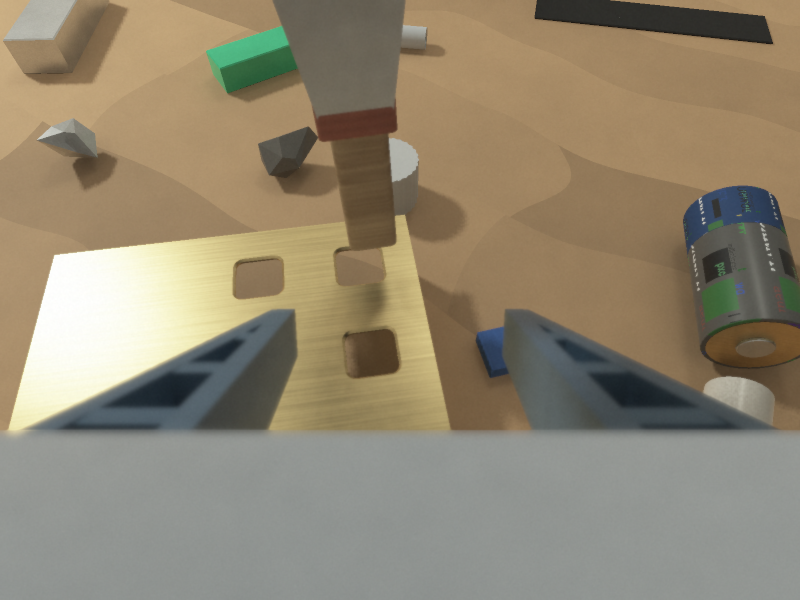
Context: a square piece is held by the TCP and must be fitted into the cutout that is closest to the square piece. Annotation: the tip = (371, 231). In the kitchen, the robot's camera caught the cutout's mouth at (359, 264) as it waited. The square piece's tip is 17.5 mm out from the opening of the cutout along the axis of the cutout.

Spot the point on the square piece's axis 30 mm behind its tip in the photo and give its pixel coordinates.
(361, 157)
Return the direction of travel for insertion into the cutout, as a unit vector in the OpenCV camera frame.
[0.00, 0.56, 0.83]
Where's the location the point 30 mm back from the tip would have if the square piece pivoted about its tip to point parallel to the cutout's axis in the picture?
(365, 160)
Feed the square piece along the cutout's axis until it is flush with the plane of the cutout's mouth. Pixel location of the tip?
(373, 264)
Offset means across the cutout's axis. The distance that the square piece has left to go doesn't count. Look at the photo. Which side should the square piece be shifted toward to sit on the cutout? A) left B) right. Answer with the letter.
A
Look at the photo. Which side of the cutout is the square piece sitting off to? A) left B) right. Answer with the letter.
B
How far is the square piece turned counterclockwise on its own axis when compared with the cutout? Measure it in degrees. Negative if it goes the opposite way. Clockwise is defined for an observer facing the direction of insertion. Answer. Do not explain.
0.0
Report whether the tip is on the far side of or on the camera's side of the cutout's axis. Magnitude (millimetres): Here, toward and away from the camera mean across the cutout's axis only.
camera's side, 1 mm
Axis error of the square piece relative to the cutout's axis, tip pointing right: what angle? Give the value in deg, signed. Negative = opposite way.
+2.2
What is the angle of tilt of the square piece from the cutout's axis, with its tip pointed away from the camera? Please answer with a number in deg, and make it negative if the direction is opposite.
-2.7
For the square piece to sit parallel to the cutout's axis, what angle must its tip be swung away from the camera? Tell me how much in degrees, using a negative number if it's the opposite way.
+2.7
